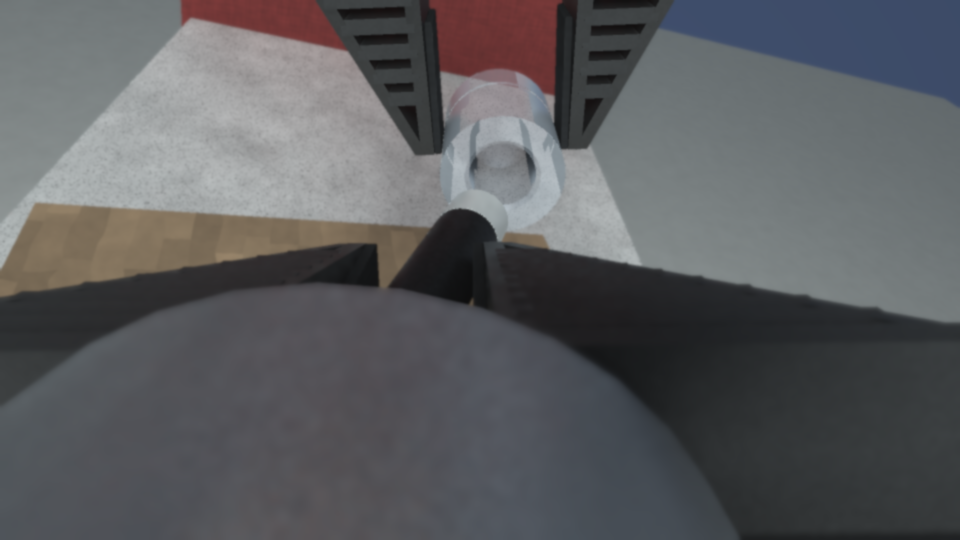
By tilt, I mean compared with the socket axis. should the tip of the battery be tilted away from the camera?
no
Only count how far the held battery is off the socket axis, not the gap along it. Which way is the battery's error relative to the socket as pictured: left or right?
Left
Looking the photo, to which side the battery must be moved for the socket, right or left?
Right
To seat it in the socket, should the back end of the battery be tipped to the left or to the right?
right
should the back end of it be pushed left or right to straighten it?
right
